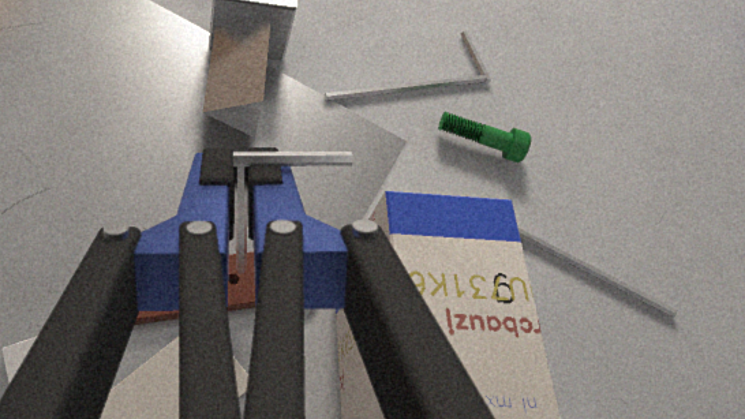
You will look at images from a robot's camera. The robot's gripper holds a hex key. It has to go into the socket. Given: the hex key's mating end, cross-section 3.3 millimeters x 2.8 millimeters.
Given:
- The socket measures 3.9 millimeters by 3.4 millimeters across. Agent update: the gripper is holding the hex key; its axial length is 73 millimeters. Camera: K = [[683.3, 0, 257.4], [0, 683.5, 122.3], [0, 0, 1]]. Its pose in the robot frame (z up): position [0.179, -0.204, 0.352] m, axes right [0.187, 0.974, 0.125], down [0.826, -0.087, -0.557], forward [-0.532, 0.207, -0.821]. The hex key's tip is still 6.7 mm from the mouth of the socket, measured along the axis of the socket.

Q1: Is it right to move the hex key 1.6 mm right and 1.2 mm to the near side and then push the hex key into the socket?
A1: Not yet. That move goes the wrong way. Tilt the hex key's back end 5 degrees right and 4 degrees to the far side, pivoting on its tip. Roll it 10 degrees counterclockwise, as seen from its back end. Move the hex key 1.6 mm left and 1.2 mm to the near side. Then push it straight in.

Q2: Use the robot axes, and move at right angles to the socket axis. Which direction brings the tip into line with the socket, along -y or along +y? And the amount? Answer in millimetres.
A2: 1.9 mm -y

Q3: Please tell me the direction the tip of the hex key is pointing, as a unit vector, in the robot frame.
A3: [-0.02, 0.11, -0.99]

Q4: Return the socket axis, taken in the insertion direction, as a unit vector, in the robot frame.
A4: [0.00, 0.00, -1.00]

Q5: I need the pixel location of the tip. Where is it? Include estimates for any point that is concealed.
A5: (241, 269)

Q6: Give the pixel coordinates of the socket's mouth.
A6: (233, 279)

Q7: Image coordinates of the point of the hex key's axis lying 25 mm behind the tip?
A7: (241, 238)

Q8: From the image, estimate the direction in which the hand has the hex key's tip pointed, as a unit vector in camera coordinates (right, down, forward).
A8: [-0.02, 0.53, 0.85]

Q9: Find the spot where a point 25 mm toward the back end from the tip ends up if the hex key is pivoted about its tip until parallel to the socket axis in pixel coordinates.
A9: (250, 235)

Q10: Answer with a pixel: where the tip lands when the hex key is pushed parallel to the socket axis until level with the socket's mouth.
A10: (239, 277)
